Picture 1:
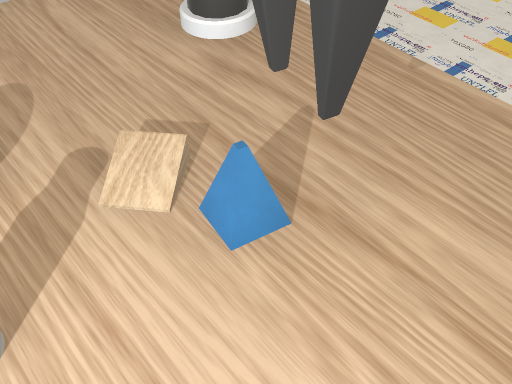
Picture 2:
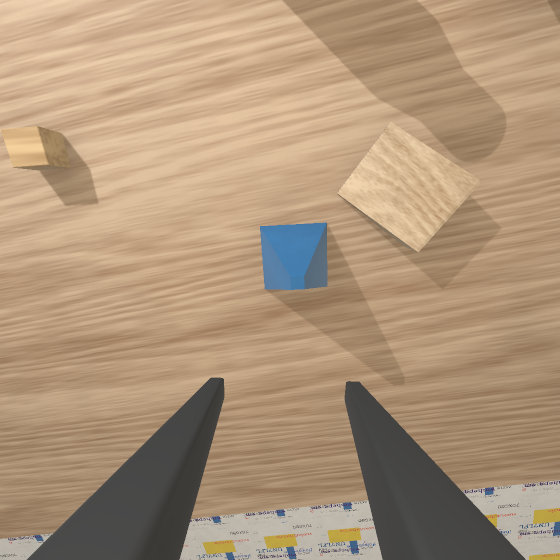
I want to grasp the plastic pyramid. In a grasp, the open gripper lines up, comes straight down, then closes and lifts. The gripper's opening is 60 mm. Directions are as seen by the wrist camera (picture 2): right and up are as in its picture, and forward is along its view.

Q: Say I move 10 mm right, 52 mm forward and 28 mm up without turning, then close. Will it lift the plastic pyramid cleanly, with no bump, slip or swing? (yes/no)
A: no

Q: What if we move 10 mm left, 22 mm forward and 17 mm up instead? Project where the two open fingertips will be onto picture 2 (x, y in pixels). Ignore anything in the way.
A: [214, 342] and [318, 344]

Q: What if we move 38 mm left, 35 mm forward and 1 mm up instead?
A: [175, 362] and [270, 364]

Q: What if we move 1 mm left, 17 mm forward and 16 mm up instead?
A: [227, 347] and [335, 349]

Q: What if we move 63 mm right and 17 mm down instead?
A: [349, 420] and [471, 424]

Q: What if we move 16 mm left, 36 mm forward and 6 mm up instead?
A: [210, 354] and [305, 356]

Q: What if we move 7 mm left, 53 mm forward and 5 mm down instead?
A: [229, 364] and [315, 366]

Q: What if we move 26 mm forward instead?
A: [233, 369] and [335, 372]

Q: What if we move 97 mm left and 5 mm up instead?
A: [30, 377] and [149, 381]
